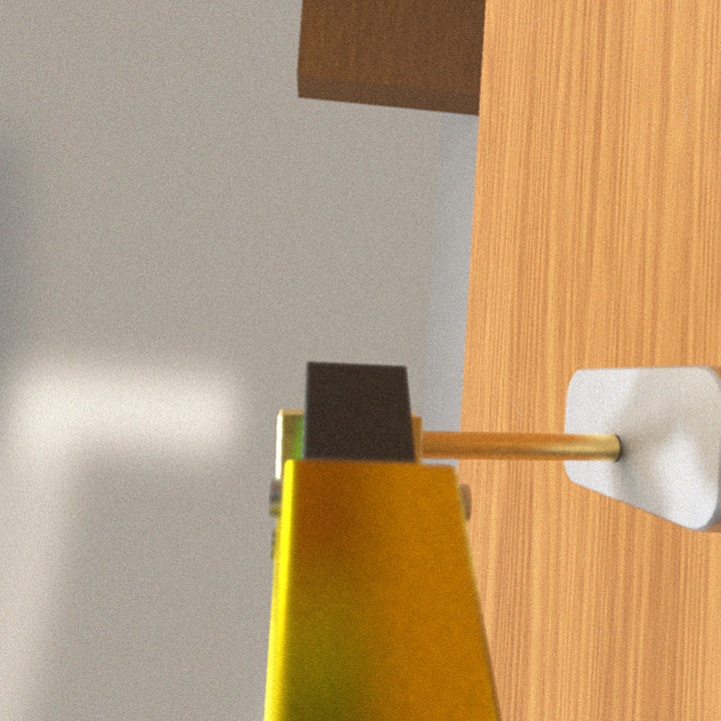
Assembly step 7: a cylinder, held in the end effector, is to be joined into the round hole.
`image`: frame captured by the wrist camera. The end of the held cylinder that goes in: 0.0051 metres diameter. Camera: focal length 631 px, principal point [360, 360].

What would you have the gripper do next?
Swing the cylinder's back end 3° up in the image, pivoting on its leading end. Shift the cylinder 1 mm away from the camera. Then push it straight in.

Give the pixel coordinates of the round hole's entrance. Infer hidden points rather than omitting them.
[615, 448]

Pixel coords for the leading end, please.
[615, 447]

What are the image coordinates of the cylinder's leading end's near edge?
[620, 448]

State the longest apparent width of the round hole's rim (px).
29 px

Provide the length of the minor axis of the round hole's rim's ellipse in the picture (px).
13 px

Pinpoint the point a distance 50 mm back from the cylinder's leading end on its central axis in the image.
[348, 443]

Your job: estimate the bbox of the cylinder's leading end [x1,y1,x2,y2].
[609, 436, 620, 458]

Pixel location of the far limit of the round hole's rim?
[608, 447]

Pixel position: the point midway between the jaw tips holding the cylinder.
[348, 418]

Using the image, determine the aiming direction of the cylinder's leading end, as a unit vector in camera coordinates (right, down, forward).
[0.99, 0.03, 0.10]

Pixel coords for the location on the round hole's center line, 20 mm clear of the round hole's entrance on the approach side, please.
[511, 441]

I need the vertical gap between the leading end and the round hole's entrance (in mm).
0 mm

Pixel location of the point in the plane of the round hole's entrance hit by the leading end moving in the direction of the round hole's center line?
[616, 447]

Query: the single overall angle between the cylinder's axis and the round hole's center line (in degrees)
3°

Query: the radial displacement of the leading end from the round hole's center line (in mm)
1 mm
